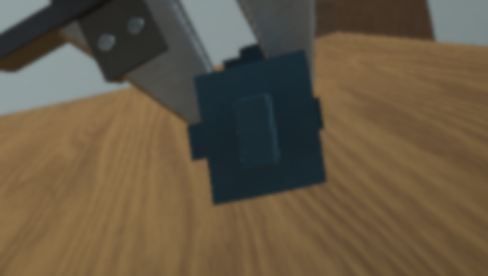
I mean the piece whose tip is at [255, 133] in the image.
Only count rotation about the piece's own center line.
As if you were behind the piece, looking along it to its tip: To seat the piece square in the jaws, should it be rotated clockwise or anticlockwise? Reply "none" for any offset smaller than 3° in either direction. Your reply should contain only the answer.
Clockwise
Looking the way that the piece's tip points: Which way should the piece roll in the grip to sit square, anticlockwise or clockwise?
Clockwise
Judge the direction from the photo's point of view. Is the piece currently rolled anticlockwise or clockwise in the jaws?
Clockwise
